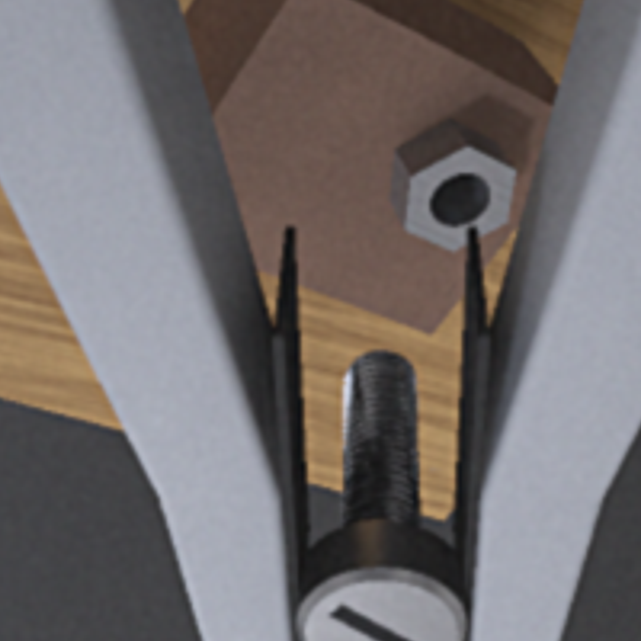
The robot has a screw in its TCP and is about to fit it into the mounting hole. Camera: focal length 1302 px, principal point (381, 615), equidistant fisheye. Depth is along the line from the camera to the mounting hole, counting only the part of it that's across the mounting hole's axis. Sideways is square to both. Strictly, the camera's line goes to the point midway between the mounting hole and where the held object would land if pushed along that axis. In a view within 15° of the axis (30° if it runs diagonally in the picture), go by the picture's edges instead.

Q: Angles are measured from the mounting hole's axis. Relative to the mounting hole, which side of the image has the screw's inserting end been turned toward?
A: Right
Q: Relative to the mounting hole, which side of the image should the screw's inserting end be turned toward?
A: Left
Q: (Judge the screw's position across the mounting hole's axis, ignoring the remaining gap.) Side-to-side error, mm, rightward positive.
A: -18 mm
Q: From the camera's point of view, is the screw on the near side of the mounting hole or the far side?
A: The near side.
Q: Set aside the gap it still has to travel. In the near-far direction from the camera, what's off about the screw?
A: It's too near the camera.
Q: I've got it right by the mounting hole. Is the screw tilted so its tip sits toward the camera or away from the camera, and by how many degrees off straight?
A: Tip away from the camera, 11°
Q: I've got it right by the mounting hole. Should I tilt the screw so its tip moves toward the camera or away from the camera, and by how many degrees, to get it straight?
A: Tip toward the camera, 11°
